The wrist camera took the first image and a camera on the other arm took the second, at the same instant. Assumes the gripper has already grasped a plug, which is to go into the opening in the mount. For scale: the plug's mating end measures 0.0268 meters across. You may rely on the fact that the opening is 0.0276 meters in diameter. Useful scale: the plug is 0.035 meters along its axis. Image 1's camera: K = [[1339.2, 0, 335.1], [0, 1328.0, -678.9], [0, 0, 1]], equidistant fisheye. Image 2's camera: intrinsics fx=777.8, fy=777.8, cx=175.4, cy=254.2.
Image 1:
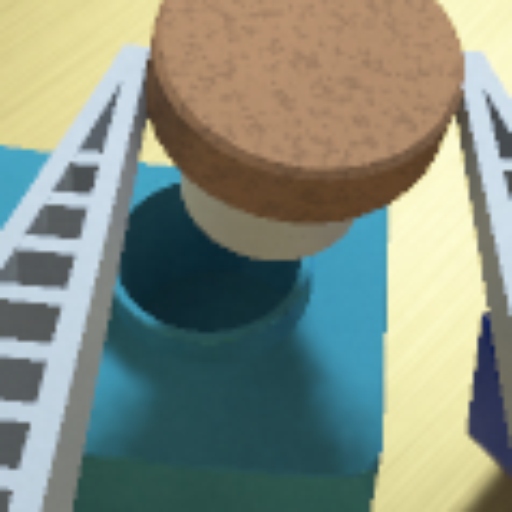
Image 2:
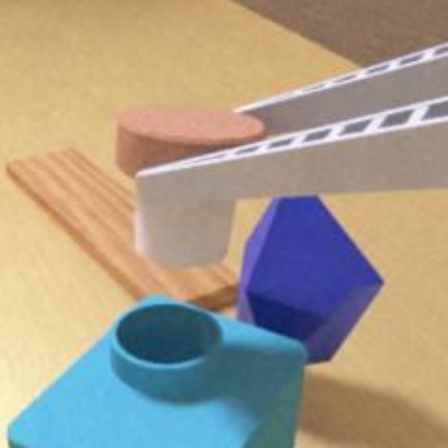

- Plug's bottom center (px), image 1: (271, 185)
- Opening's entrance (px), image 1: (207, 253)
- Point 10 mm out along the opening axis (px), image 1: (204, 223)
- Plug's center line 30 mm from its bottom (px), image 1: (305, 68)
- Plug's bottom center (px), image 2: (181, 248)
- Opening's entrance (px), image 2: (166, 332)
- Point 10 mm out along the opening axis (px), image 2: (166, 302)
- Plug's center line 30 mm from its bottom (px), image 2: (191, 139)
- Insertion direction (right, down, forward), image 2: [-0.02, 0.86, 0.51]
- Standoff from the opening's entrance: 21.5 mm
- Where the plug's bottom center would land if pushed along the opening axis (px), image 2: (179, 313)
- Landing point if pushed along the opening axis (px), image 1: (272, 251)

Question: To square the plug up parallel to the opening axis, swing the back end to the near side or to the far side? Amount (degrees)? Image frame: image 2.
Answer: Near side, 8°

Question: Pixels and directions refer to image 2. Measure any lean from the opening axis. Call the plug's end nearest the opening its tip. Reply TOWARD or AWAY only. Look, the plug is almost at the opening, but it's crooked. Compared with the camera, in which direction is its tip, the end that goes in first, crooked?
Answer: TOWARD
